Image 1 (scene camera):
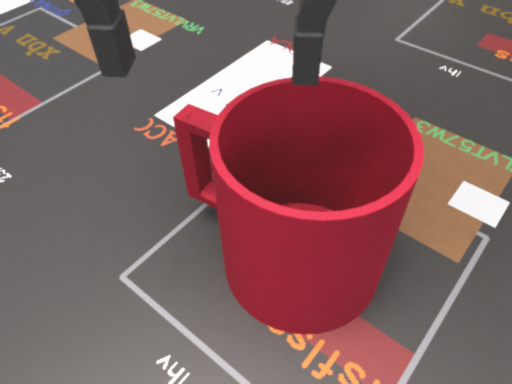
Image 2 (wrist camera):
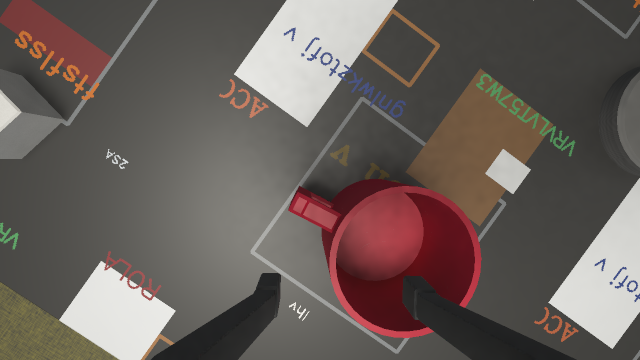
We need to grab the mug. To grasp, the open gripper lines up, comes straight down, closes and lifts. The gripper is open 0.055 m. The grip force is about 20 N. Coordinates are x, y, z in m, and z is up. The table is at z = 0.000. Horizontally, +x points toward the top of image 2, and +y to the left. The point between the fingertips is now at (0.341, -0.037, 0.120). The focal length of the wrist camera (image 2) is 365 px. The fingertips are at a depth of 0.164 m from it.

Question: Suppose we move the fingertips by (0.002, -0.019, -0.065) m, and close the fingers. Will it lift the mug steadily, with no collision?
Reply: Yes.

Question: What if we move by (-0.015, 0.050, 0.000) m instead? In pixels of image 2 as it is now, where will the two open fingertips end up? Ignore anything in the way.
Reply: (167, 323) and (292, 324)

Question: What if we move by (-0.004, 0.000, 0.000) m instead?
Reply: (280, 296) and (402, 298)

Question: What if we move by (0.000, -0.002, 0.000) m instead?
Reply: (285, 287) and (407, 289)

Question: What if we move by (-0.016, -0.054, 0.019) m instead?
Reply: (413, 340) and (545, 342)

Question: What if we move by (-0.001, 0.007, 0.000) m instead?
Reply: (264, 290) and (387, 292)

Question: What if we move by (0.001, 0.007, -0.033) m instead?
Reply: (270, 264) and (372, 266)

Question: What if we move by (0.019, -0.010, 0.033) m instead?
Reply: (301, 266) and (454, 269)
